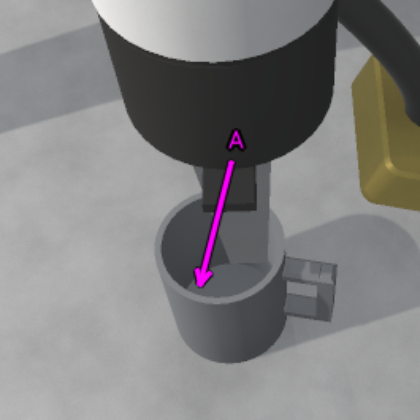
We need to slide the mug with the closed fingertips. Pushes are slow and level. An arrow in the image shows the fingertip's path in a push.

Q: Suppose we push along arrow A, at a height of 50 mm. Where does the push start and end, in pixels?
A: From (231, 162) to (200, 283)

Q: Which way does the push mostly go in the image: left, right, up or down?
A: down

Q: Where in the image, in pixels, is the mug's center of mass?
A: (238, 286)

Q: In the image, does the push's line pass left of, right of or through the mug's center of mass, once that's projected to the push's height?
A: Left of it

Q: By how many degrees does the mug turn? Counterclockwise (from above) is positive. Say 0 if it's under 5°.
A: 34
